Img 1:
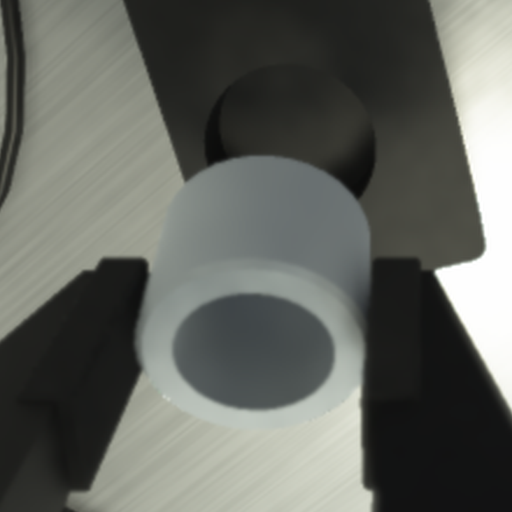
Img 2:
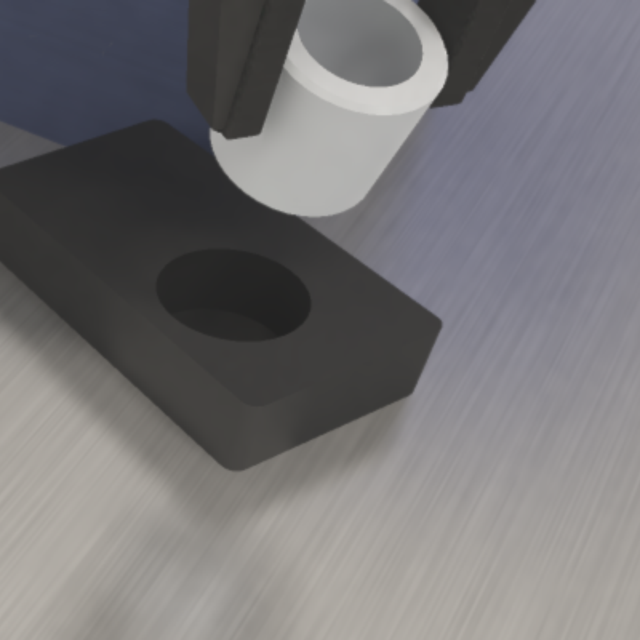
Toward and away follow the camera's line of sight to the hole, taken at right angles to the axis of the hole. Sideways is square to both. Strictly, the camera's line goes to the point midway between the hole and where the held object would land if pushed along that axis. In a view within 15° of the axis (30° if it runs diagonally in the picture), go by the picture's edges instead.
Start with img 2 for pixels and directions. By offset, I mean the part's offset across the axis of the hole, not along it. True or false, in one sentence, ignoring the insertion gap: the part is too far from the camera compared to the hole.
False, it is not too far from the camera.

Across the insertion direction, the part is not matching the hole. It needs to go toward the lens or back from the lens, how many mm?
Back from the lens, 4.0 mm.

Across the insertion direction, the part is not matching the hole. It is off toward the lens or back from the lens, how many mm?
Toward the lens, 4.0 mm.

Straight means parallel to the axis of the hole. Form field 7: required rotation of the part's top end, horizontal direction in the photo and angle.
Left, 13°

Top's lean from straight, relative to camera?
13° toward the camera.

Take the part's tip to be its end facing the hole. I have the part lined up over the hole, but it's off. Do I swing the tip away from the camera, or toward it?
Toward the camera.

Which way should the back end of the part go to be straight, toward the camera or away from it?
Away from the camera, by 13°.

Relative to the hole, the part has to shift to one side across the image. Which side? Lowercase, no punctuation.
left
